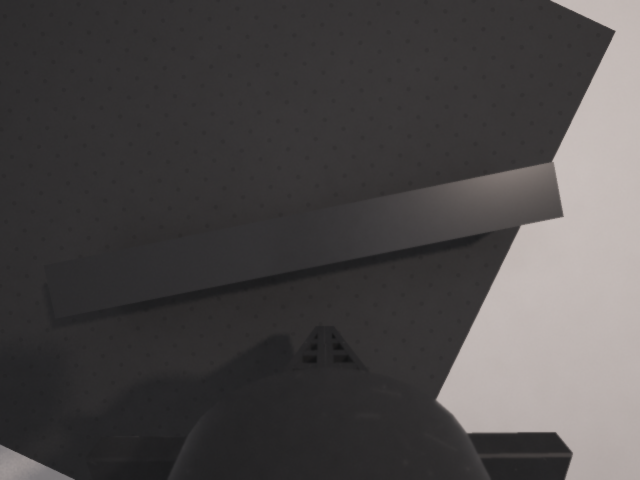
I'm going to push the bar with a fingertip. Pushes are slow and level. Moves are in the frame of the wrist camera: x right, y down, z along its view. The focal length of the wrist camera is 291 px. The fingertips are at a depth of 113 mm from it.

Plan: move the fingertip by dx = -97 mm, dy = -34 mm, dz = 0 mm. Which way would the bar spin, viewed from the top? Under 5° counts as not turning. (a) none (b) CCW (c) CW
c

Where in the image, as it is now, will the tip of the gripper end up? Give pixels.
[74, 254]

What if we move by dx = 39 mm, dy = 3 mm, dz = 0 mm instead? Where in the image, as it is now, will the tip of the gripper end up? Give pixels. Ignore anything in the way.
[425, 351]

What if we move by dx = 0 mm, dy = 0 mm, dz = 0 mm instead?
[324, 343]

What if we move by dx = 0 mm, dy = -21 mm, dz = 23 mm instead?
[324, 281]

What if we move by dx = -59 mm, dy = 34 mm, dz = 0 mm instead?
[171, 430]

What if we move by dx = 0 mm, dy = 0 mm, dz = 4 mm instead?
[324, 339]
